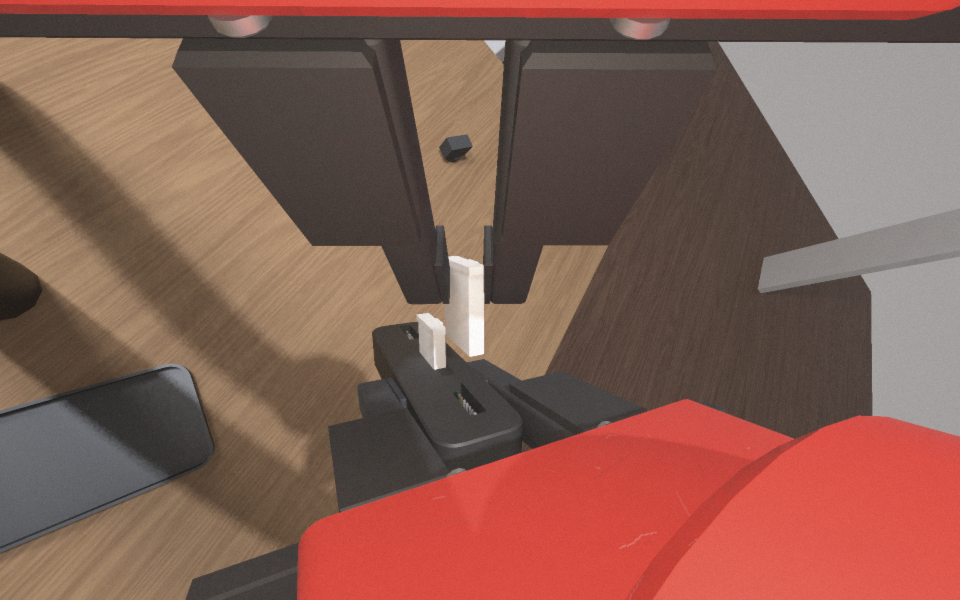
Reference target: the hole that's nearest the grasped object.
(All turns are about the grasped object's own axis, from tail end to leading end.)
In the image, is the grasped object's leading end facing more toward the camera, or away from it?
away
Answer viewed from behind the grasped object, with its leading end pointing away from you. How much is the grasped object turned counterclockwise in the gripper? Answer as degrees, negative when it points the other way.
24.7
